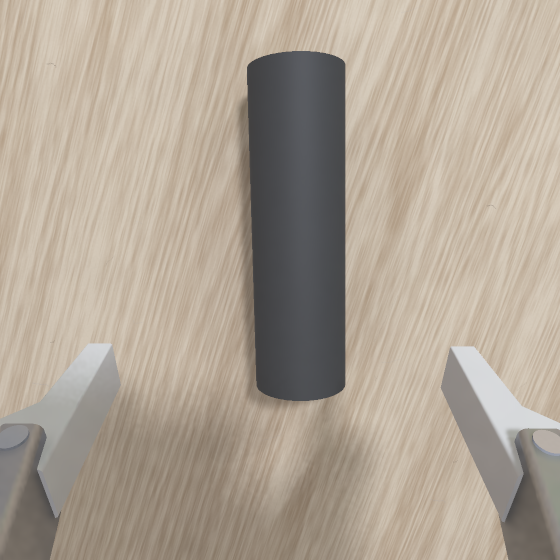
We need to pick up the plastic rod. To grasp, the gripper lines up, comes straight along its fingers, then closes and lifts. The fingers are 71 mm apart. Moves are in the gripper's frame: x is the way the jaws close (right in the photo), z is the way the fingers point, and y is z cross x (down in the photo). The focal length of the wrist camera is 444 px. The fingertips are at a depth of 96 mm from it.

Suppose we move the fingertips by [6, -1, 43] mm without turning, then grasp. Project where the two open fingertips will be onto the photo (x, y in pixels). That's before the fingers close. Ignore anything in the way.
[184, 269] and [420, 271]

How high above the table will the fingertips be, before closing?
39 mm

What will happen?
The fingers miss it, and close on air.
